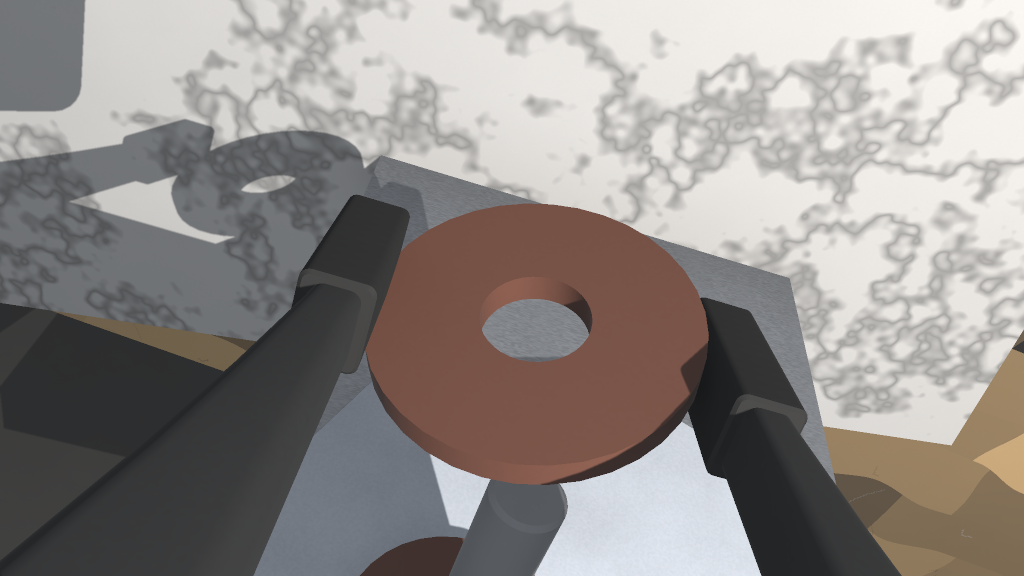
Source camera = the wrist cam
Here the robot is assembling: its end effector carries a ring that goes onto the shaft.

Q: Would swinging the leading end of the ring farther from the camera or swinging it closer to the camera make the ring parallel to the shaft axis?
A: Closer
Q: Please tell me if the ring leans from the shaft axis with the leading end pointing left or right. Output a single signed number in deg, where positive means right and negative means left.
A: 12
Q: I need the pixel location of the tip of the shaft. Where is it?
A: [529, 494]
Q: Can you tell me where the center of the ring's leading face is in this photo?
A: [535, 339]
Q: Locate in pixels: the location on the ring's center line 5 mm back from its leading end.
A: [535, 317]
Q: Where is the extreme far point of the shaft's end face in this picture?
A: [540, 468]
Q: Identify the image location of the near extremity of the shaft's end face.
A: [518, 521]
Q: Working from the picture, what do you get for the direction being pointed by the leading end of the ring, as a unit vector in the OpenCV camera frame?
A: [-0.01, 0.68, 0.73]
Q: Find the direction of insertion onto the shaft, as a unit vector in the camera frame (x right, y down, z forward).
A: [-0.27, 0.73, 0.62]
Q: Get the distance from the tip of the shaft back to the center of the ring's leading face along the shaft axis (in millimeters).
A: 32.4 mm
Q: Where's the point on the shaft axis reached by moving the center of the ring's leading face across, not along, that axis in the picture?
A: [591, 366]
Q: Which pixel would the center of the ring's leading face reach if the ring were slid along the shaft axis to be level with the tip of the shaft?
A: [481, 469]
